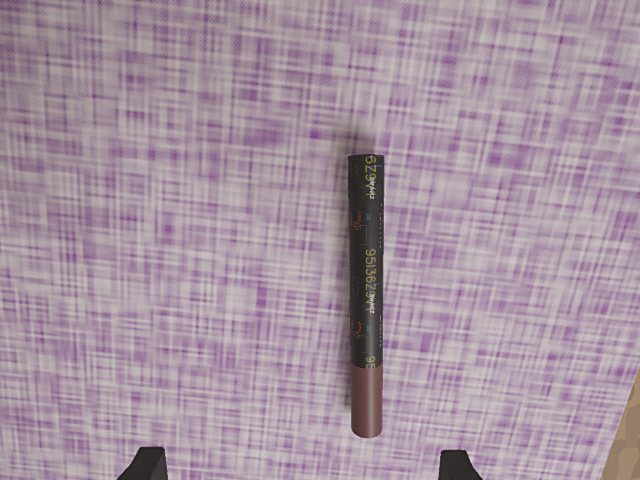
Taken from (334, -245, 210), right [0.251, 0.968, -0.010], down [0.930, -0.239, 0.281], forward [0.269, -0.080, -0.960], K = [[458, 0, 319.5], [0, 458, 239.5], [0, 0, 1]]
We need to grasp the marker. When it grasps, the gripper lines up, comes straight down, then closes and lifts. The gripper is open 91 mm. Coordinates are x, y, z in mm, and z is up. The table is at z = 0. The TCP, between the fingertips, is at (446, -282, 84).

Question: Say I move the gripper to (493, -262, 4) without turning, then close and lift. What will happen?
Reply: It's held firmly, and lifts cleanly.

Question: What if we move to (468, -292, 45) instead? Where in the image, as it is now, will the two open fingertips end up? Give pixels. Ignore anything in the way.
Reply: (193, 447) and (403, 449)

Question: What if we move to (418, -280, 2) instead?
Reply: (207, 296) and (392, 297)

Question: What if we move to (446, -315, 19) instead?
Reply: (145, 380) and (336, 382)

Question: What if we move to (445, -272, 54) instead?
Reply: (214, 406) and (443, 408)

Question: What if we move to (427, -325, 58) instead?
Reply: (67, 401) and (301, 403)

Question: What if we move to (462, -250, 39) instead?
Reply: (282, 405) and (492, 407)
